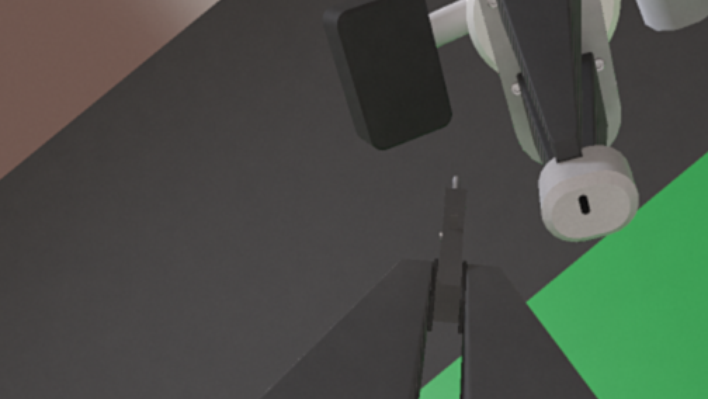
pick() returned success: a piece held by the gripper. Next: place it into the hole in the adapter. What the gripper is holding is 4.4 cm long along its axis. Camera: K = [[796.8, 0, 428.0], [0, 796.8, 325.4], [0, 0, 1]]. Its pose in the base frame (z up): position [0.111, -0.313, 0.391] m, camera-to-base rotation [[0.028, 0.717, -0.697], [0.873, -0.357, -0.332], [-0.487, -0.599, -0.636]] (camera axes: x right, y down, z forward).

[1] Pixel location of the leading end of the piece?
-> (456, 185)

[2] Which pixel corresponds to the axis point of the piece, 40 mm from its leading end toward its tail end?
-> (448, 289)

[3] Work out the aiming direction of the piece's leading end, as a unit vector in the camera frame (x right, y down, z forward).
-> [0.06, -0.59, 0.80]

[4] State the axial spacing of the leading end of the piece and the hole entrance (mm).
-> 12 mm

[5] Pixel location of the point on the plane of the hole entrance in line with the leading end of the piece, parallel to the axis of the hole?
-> (458, 161)

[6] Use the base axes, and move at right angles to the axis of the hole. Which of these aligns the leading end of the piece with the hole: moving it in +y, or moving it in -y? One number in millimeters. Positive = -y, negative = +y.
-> -21

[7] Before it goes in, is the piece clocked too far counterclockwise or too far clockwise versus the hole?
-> clockwise

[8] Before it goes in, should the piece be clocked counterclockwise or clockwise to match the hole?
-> counterclockwise

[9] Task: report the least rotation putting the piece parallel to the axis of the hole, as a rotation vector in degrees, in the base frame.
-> [0, 0, 0]

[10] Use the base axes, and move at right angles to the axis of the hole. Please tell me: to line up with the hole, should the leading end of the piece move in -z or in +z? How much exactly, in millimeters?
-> -z, 22 mm

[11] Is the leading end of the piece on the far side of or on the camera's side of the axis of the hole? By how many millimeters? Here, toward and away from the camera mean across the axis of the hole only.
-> camera's side, 14 mm

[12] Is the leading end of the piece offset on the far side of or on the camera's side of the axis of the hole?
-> camera's side

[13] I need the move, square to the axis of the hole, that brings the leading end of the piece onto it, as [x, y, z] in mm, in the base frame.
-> [4.3, 20.8, -22.4]

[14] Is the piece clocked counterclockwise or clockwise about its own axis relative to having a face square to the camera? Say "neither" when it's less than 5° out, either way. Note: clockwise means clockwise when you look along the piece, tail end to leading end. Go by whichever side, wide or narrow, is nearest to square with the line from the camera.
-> neither
